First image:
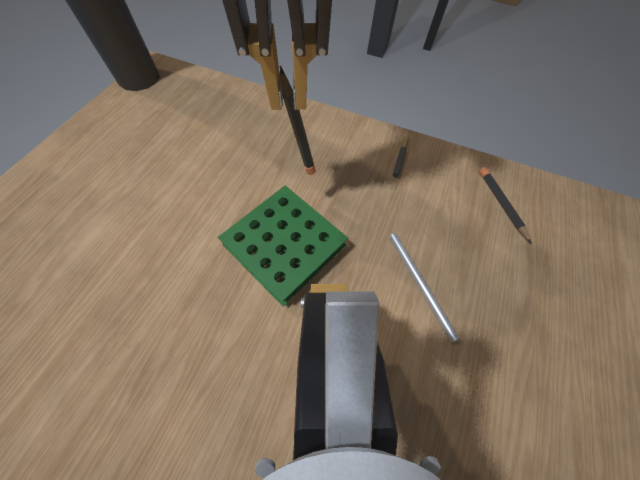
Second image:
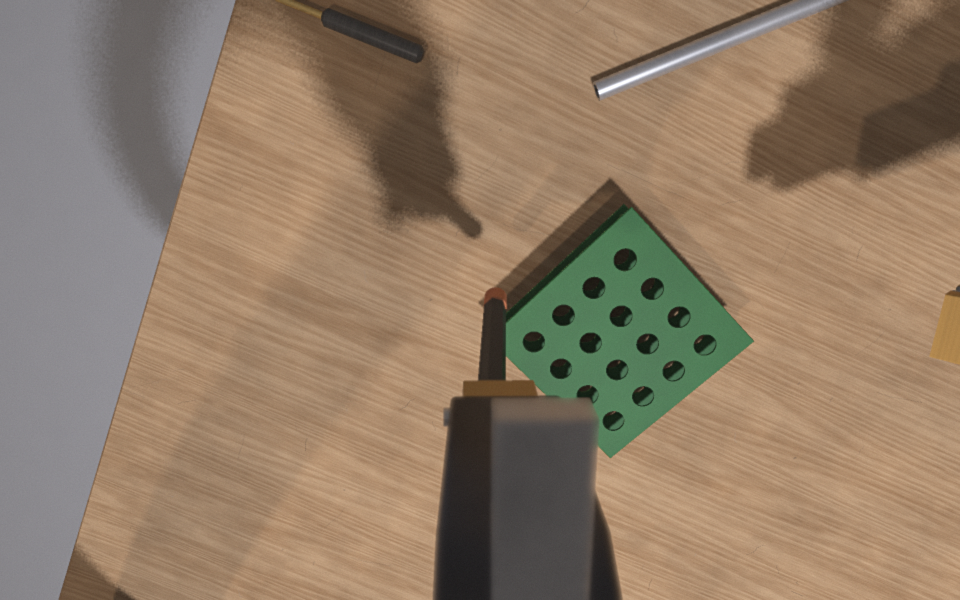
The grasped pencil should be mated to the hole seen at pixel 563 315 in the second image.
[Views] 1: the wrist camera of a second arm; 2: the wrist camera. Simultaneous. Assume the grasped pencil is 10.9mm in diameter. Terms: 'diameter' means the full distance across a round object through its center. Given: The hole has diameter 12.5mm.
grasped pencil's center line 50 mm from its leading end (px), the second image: (493, 349)
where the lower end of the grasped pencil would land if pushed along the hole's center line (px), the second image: (496, 283)
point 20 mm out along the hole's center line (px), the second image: (567, 326)
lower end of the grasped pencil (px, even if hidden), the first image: (311, 171)
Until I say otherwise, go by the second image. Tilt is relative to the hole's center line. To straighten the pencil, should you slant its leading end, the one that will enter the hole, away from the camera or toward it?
away
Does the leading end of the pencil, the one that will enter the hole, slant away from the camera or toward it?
toward
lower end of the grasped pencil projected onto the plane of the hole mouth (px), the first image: (311, 187)
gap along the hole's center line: 29 mm
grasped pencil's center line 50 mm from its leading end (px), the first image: (301, 138)
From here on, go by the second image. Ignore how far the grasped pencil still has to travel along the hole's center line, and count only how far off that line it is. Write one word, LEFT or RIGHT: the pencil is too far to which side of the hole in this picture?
LEFT
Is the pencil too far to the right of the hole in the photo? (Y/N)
N
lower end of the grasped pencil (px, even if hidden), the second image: (495, 296)
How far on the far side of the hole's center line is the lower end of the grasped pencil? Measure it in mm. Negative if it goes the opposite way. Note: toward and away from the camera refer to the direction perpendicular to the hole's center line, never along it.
-25
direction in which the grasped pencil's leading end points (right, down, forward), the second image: [0.04, -0.44, 0.90]
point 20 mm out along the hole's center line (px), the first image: (295, 203)
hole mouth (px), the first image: (296, 213)
